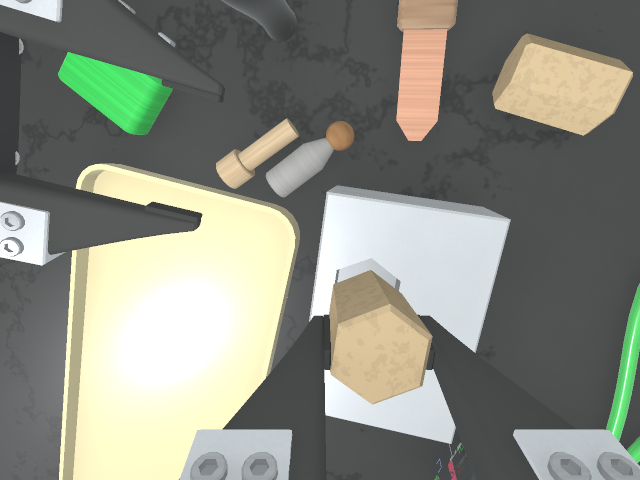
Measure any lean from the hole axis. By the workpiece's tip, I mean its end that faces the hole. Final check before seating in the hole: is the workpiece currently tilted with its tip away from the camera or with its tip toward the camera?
It is tilted with its tip 4° away from the camera.
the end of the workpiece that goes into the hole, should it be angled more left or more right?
right
